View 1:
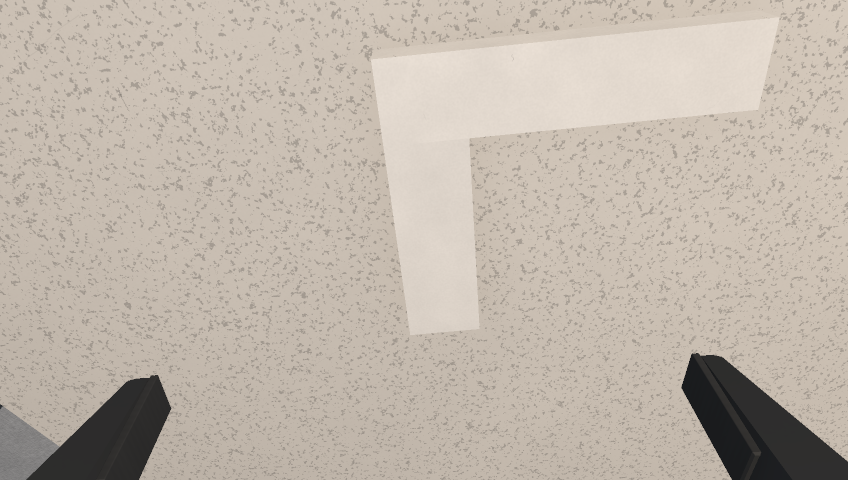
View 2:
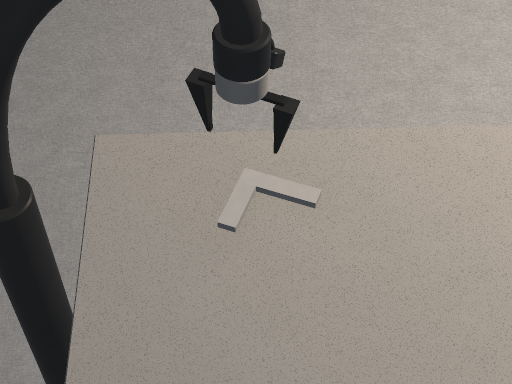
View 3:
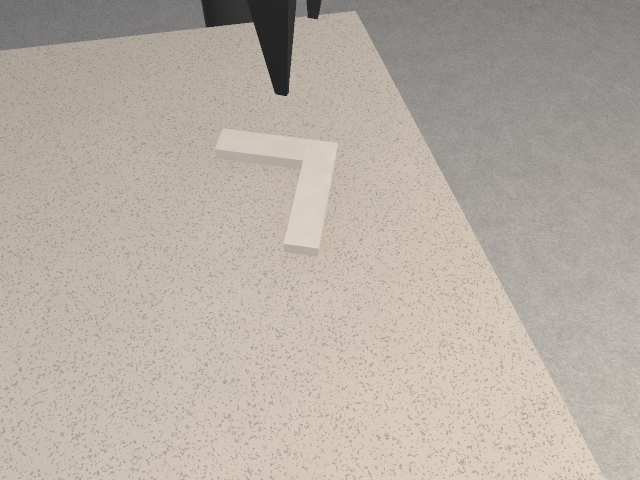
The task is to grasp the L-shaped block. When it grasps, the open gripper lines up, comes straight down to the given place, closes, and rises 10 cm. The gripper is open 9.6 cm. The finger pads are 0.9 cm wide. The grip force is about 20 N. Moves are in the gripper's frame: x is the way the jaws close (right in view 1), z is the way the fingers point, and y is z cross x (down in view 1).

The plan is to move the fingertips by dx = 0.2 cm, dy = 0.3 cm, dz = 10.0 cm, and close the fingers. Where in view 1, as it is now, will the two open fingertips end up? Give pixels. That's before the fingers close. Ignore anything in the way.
(282, 172) and (563, 161)

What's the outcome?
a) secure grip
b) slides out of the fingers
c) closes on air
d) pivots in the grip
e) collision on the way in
a

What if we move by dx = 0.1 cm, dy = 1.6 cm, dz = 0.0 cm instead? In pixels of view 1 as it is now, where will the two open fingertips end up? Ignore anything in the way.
(190, 448) and (670, 428)

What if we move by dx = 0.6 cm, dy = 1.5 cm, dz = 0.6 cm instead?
(223, 416) and (683, 397)

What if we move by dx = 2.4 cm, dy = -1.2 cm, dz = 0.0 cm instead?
(285, 338) and (835, 316)

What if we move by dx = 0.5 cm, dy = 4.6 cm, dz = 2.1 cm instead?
(263, 453) and (632, 438)
